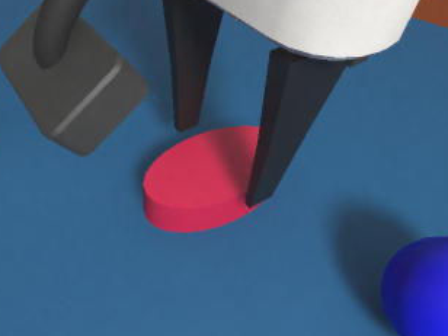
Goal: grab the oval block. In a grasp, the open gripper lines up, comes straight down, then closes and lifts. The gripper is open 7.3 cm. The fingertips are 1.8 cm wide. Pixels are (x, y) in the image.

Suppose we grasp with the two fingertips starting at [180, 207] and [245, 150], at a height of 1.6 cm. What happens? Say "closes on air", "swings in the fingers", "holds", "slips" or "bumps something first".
bumps something first
